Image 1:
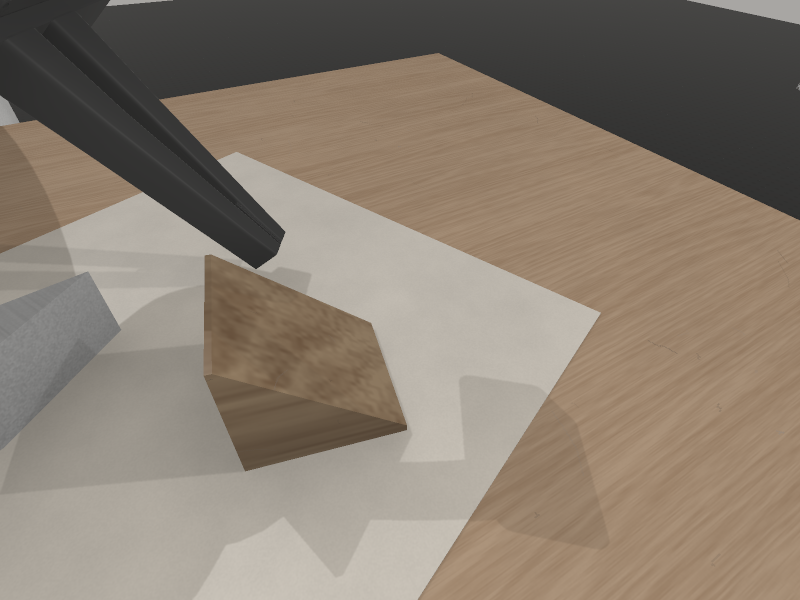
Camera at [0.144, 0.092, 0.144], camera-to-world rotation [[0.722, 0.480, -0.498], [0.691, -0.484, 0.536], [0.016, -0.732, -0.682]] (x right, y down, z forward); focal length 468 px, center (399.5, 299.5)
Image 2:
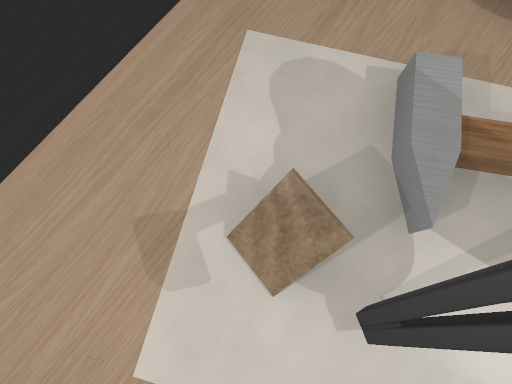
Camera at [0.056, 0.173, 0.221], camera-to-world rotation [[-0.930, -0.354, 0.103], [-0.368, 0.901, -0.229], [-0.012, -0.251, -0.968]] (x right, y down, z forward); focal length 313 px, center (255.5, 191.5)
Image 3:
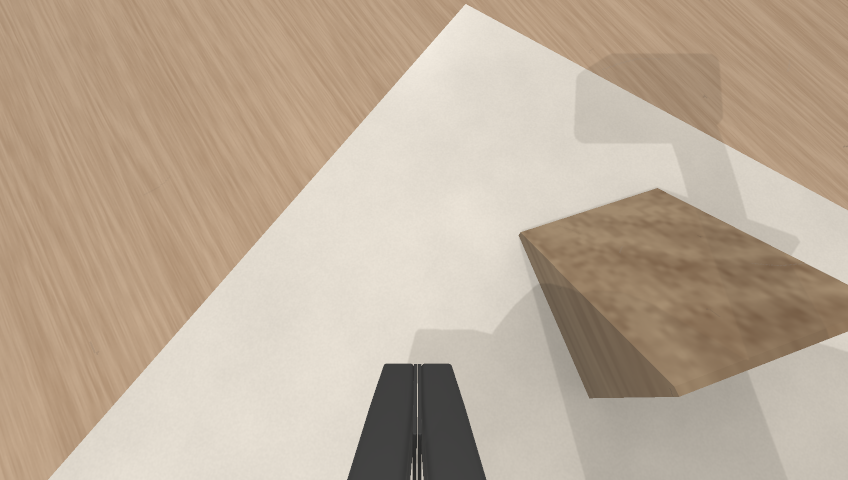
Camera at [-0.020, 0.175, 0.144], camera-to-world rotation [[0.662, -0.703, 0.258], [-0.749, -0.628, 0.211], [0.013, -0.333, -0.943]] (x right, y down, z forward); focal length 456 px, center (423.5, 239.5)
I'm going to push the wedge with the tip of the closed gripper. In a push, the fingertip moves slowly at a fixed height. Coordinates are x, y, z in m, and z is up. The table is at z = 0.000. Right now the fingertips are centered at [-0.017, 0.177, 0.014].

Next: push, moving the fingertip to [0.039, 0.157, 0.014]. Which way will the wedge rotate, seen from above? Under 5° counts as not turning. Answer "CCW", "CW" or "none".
CW

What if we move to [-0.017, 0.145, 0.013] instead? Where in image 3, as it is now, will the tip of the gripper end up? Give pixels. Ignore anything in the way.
[512, 474]

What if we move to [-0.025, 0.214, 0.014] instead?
[302, 318]

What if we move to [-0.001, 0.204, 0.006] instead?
[387, 286]

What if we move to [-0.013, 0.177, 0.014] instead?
[427, 374]
